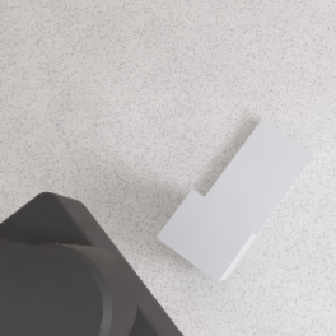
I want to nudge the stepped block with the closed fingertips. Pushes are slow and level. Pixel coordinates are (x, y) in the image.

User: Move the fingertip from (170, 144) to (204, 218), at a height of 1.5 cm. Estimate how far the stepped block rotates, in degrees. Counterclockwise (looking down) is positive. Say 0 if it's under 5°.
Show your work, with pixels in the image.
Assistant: In the image, it goes mostly down.
The center of mass is at (223, 221).
The push's line passes left of the center of mass.
Pushing down, left of the center of mass, turns it counterclockwise.
Answer: 19
